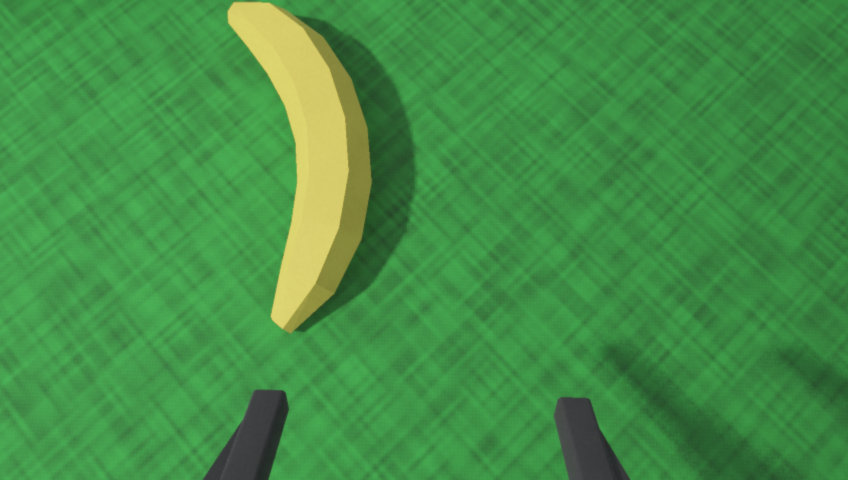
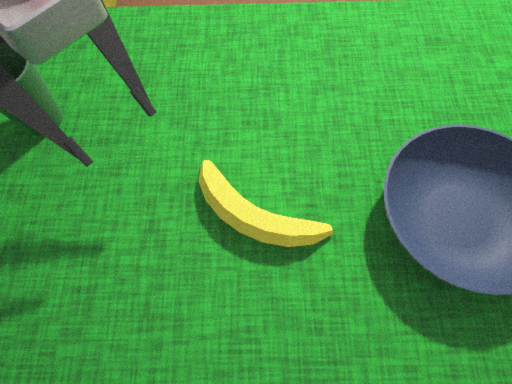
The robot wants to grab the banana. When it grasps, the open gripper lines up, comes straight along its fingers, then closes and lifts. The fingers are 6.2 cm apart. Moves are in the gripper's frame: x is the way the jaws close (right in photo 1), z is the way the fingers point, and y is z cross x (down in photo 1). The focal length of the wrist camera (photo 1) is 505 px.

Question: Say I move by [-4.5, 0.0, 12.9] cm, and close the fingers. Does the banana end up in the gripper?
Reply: Yes.

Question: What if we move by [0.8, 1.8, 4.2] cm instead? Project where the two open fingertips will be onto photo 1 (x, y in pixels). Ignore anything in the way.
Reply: [351, 331] and [544, 336]

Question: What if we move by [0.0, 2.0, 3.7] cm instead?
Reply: [324, 347] and [521, 352]

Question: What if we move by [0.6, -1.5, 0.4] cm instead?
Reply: [312, 339] and [589, 346]

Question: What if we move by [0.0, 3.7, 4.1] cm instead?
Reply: [331, 374] and [513, 379]

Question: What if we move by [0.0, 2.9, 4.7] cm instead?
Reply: [332, 344] and [513, 348]
